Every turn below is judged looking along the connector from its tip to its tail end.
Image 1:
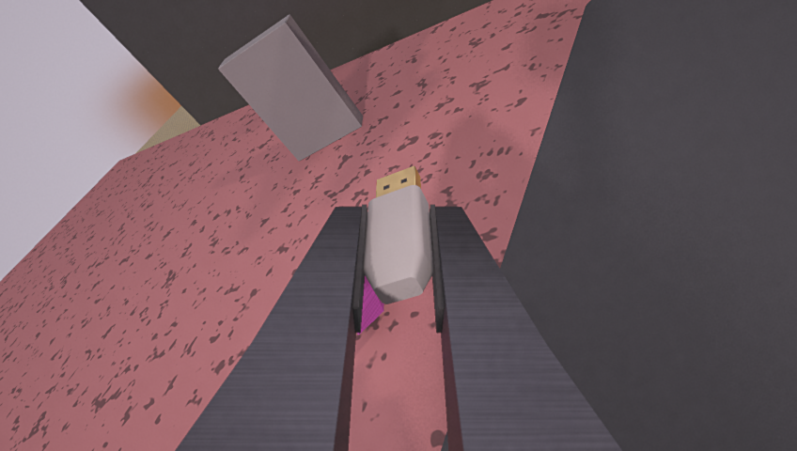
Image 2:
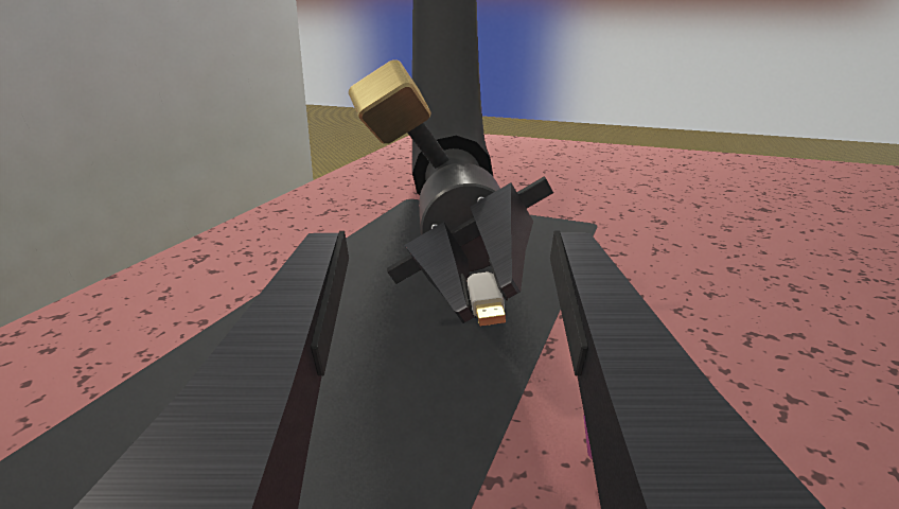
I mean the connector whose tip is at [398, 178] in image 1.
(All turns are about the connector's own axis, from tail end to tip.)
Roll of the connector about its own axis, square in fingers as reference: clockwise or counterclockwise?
clockwise
